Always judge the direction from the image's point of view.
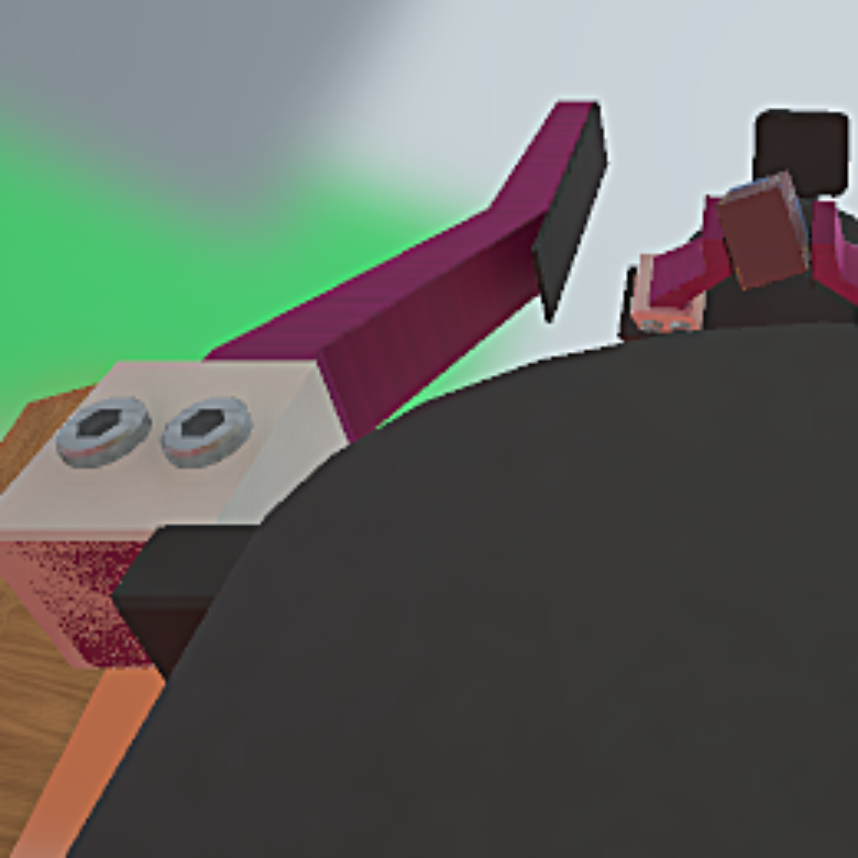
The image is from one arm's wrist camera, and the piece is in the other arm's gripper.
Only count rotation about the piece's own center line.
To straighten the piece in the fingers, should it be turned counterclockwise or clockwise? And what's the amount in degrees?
clockwise, 20.0 degrees
